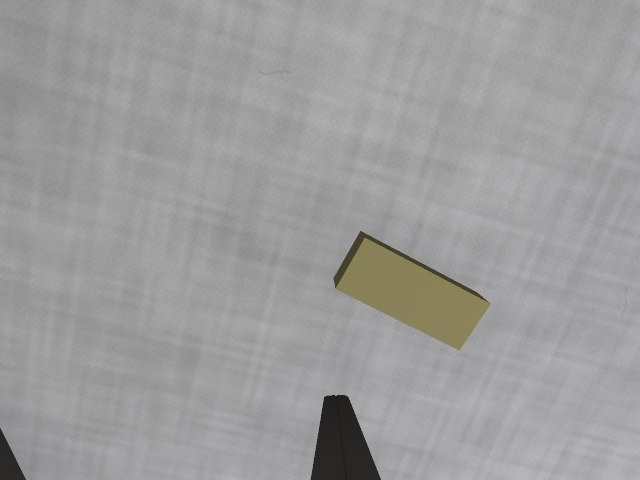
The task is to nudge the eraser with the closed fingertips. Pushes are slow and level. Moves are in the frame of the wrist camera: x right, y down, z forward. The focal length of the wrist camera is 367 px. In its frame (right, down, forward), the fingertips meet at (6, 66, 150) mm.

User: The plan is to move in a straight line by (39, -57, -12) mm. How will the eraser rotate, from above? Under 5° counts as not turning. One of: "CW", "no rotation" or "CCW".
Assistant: CCW
